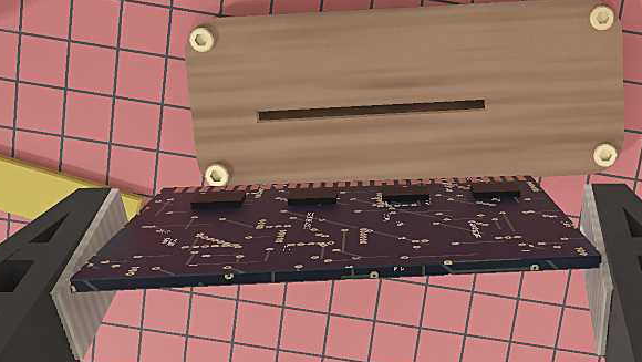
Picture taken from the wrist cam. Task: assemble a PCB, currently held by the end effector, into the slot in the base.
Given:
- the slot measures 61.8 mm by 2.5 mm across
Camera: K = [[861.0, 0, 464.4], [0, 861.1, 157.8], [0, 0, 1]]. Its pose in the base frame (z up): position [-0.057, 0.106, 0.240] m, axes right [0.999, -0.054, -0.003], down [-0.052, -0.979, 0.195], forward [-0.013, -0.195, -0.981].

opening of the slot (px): (371,110)
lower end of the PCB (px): (351,185)
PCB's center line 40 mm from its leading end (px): (346,257)
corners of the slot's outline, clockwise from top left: (258,111), (483,99), (484,108), (259,120)
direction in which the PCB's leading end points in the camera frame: [-0.11, -0.19, 0.98]

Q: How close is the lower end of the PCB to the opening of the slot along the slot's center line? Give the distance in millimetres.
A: Unclear from nearly end-on: about 72 to 97 mm. A side view would settle it.
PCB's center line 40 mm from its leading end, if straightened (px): (308,259)
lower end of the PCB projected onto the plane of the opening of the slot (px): (395,109)

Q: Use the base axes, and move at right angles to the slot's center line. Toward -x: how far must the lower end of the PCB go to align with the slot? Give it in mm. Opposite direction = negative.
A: 6.7

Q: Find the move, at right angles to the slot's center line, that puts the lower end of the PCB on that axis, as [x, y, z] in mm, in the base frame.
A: [-6.7, 0.2, 0.0]

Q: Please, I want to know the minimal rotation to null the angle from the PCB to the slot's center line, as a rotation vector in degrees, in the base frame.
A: [0, -7, 0]

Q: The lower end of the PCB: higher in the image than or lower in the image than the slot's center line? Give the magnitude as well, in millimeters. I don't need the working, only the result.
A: higher, 0.2 mm

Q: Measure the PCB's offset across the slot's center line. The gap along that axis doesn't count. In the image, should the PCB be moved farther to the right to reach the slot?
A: No

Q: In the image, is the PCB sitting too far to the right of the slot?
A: Yes

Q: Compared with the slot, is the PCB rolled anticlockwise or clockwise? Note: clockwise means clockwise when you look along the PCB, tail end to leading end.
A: clockwise

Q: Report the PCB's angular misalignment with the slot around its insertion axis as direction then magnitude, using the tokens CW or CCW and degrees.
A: CW 3

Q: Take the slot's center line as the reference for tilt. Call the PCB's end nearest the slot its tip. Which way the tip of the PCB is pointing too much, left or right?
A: It points too much to the left.

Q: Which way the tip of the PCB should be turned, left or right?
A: It should be turned to the right.
